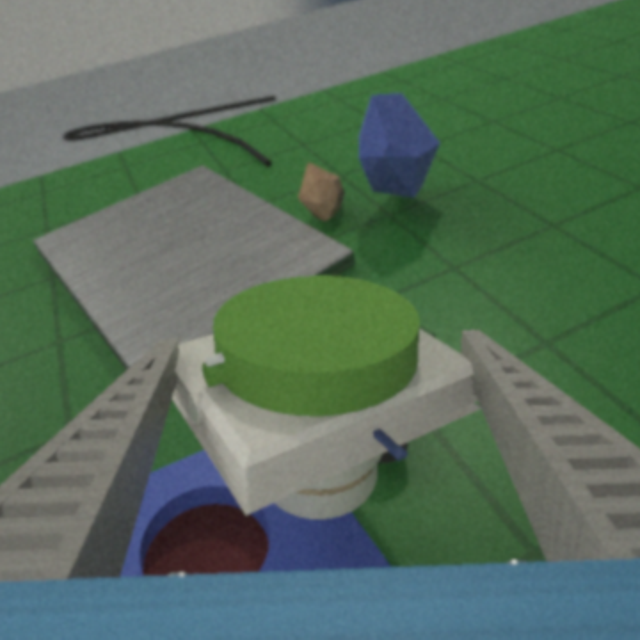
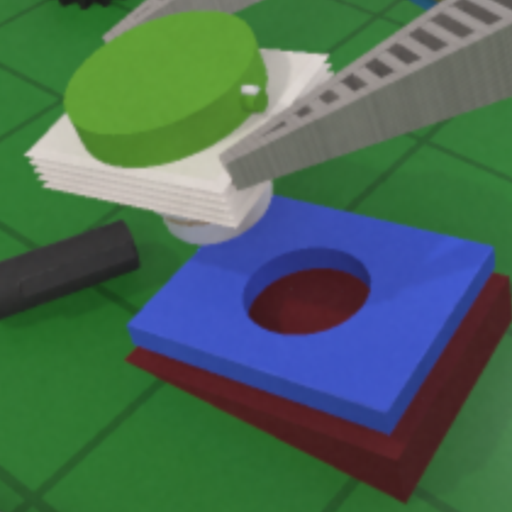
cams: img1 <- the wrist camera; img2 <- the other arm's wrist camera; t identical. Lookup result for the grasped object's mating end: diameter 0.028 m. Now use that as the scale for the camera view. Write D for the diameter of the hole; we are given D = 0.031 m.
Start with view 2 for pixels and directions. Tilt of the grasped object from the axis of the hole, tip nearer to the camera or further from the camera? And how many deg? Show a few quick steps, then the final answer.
If it were straight, the grasped object would be seen about 55° from end-on
It's seen about 52° from end-on
Its rear end leans 55 - 52 = 3° nearer to the camera, so its tip points further from the camera
So: 3° further
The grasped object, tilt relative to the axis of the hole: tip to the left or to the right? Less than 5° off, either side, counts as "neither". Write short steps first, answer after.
Tip at (220, 205)
30 mm back along its center line: (178, 113)
If it were straight, that would be at (194, 103)
The difference has a component of 17.3 px to the left
At about 4.31 px/mm, that's 17.3 / 4.31 = 4.0 mm
Its rear end leans asin(4.0 / 30) = 8° that way, so its tip points to the right
So: right
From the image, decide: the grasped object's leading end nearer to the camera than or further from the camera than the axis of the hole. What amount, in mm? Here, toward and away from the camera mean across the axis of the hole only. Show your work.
View 2: tip at (220, 205), hole at (306, 289)
View 1: tip at (318, 476), hole at (205, 540)
Let g be the gap along the axis, d the offset away from view 2's camera, and s the offset to the right in view 2
s ≈ -15.9 mm
In view 2 it looks 24.5 mm out along the axis: 0.76 g + 0.65 d + 0.03 s = 24.5
In view 1 it looks 8.2 mm out along the axis: 0.59 g - 0.43 d - 0.68 s = 8.2
Solving: g = 12.7 mm, d = 23.5 mm
So: 23.5 mm further
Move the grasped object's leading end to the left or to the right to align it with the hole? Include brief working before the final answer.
Tip at (220, 205), hole at (306, 289)
Gap along the axis ≈ 12.8 mm
Pushed straight in, it lands at (230, 245)
Its miss has a component of 64.3 px to the left
Scale that way ≈ 4.06 px/mm
Offset = 64.3 / 4.06 = 15.8 mm
So: right
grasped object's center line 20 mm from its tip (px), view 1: (317, 405)
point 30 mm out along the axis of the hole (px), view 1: (196, 449)
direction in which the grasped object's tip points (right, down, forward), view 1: [0.02, 0.96, 0.29]
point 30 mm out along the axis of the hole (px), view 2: (285, 187)
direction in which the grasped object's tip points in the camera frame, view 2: [0.28, 0.75, 0.60]
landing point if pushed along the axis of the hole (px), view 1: (318, 512)
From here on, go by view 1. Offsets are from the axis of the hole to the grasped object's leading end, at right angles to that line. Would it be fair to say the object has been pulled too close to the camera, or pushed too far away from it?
pushed
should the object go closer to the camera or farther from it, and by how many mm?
closer to the camera, 4.8 mm
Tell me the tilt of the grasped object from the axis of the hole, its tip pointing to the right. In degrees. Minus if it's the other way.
+1
